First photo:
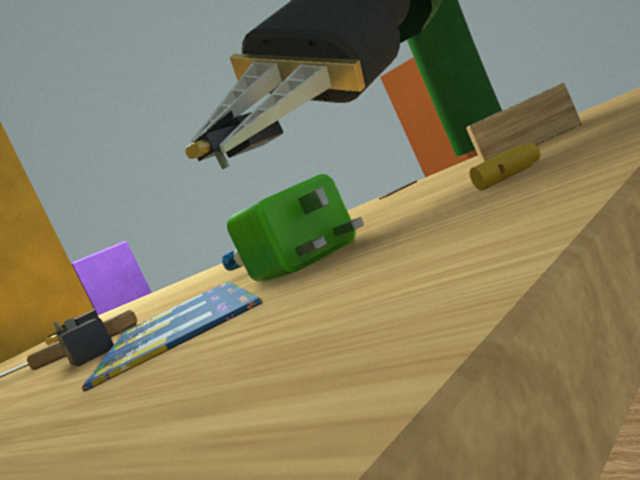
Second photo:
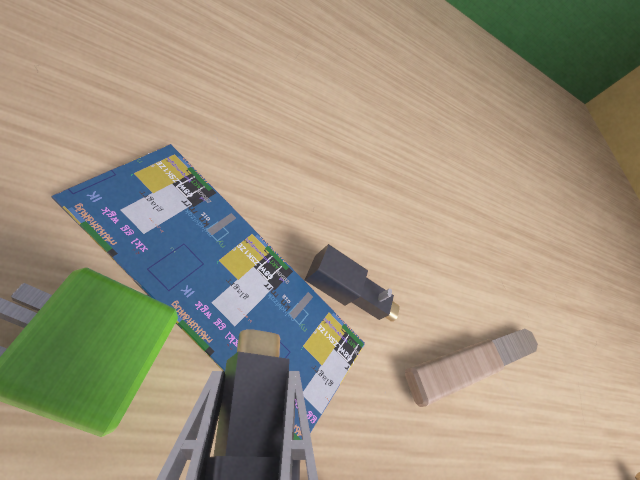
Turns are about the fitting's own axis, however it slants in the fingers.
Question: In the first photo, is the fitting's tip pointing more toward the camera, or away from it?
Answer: Toward

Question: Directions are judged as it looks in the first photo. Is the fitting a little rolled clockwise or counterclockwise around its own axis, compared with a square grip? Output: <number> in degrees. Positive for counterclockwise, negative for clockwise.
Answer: +29
